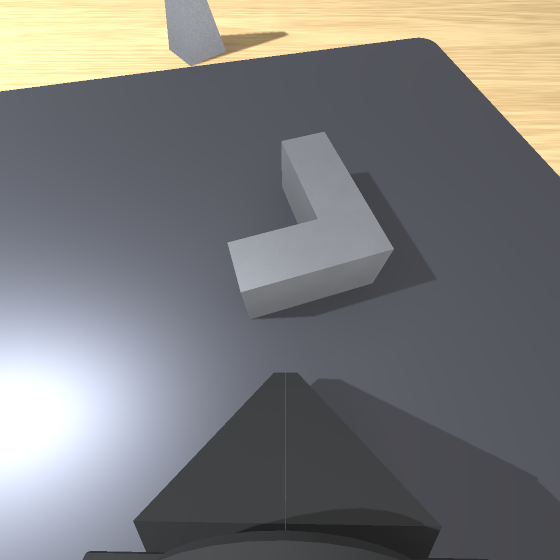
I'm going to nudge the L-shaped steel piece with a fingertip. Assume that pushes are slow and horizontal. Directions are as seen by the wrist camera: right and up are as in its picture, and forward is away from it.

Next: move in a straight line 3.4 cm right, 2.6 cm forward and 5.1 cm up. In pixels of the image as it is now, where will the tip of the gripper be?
(350, 263)

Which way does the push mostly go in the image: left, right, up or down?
up

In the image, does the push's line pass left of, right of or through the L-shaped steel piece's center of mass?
Right of it

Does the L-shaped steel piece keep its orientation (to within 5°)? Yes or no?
No
